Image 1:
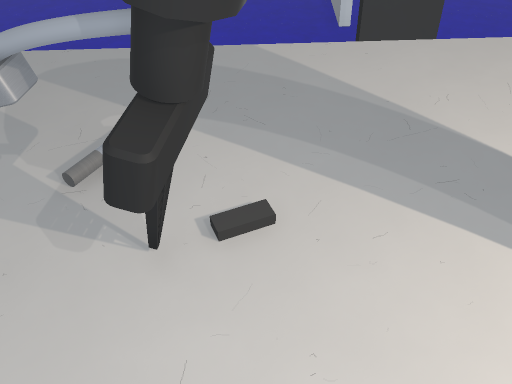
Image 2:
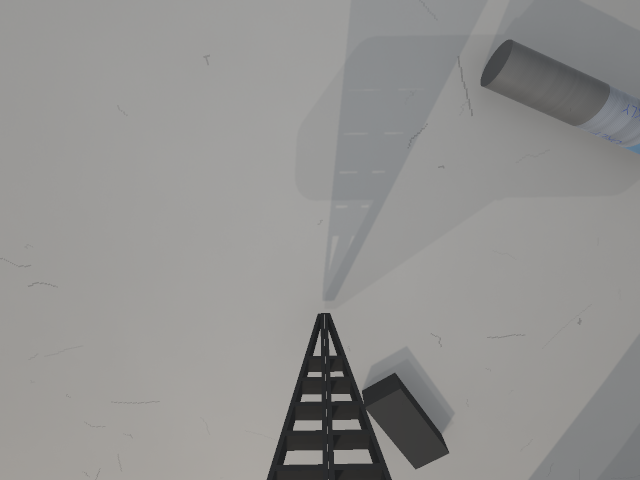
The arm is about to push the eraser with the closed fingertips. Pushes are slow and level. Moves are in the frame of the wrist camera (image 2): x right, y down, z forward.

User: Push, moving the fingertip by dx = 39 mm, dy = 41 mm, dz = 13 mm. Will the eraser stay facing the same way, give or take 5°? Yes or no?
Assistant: No

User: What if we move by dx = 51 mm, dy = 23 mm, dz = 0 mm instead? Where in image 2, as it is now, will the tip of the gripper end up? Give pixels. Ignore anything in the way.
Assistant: (432, 367)

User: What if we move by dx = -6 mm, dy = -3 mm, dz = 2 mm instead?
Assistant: (312, 311)

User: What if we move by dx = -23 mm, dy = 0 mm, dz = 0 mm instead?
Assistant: (274, 319)
